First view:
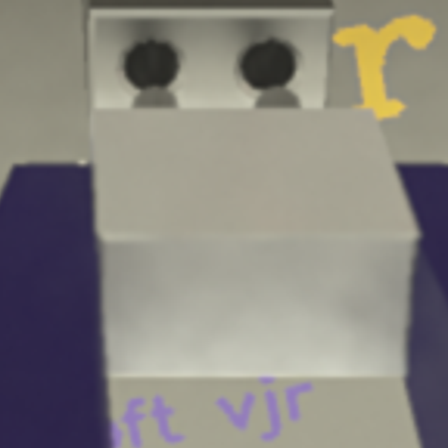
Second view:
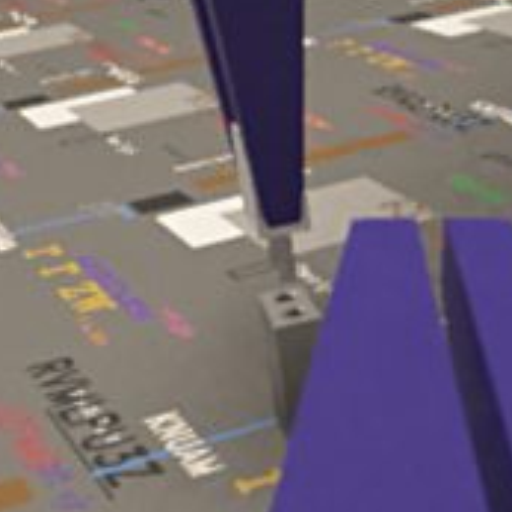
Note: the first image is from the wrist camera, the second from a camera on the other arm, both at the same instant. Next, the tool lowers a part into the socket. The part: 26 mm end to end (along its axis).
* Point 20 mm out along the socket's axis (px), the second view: (274, 196)
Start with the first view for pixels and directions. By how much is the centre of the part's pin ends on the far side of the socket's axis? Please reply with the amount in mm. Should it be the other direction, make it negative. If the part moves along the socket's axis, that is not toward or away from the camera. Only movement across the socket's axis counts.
0
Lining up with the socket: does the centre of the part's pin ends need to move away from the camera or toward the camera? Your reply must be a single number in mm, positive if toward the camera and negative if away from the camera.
0
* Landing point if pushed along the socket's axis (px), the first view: (209, 71)
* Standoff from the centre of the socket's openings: 6 mm
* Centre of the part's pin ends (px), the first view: (216, 108)
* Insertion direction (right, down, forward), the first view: [0.00, -0.42, 0.91]
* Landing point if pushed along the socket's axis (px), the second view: (288, 304)
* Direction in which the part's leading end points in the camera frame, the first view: [0.00, -0.42, 0.91]
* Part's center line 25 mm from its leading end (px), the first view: (253, 300)
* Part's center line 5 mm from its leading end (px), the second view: (280, 245)
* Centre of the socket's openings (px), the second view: (289, 304)
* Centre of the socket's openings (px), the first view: (210, 69)
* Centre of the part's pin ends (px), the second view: (283, 272)
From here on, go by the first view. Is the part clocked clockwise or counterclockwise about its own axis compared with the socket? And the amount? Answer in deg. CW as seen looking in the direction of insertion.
0.0°
